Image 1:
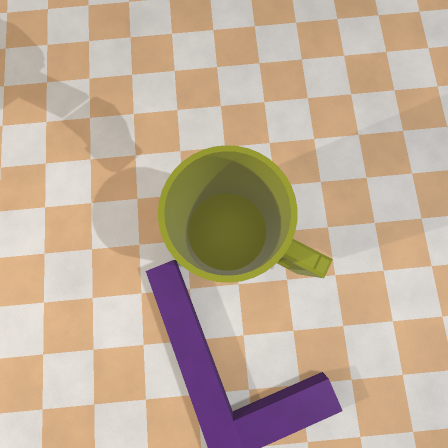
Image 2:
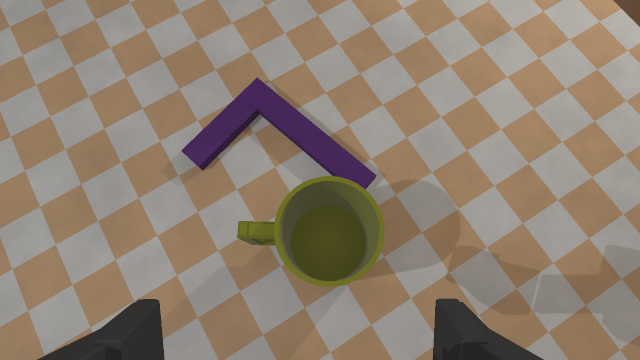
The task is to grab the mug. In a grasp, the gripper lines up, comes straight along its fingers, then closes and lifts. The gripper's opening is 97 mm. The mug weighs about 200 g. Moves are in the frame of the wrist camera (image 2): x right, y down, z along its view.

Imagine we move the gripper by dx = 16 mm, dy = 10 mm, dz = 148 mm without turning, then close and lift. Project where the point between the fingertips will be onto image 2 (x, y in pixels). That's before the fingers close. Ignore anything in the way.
[330, 265]

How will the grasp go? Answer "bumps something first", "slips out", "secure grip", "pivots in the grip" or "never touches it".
secure grip

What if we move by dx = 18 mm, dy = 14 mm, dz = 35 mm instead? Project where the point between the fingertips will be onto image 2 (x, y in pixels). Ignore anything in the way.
[342, 331]

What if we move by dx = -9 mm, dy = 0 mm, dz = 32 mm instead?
[281, 302]

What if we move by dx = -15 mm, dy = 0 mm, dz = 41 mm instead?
[270, 296]

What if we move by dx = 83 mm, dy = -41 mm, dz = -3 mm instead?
[536, 219]
